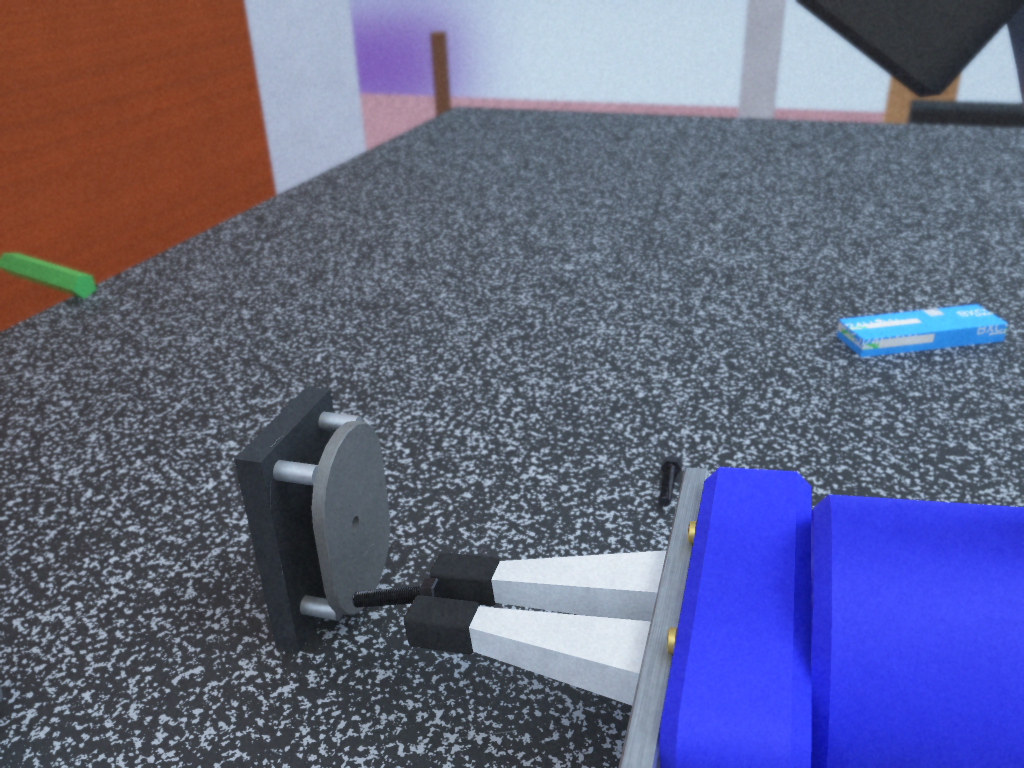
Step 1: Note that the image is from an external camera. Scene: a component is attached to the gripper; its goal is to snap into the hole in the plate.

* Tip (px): [356, 599]
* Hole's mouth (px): [355, 524]
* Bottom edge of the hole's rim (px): [353, 533]
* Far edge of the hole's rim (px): [358, 525]
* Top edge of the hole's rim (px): [356, 516]
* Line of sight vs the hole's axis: 66.4°
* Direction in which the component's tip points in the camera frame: [-0.91, 0.16, 0.38]
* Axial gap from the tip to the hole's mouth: 9 mm
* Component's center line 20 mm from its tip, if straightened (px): [433, 613]
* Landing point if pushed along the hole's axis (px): [324, 593]
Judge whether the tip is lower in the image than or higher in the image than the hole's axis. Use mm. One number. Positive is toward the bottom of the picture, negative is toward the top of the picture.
18
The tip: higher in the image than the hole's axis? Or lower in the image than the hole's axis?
Lower
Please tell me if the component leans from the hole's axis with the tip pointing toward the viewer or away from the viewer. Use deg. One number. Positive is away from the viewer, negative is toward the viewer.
11.2
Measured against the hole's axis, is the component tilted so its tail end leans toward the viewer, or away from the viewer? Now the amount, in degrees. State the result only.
Toward, 11.2°
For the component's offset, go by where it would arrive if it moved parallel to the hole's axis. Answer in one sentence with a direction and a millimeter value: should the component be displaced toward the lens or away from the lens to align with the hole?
It should be displaced 10 mm away from the lens.
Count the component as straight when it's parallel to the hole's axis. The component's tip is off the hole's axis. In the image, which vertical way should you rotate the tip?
Up
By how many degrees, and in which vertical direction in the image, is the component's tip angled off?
12.3° down
